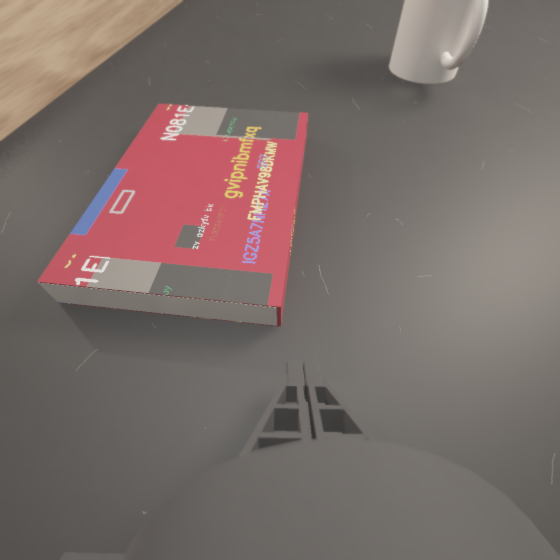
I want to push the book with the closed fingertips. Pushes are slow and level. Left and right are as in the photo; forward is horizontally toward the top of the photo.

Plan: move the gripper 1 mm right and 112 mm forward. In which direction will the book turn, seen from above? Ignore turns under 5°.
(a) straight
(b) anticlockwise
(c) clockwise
a
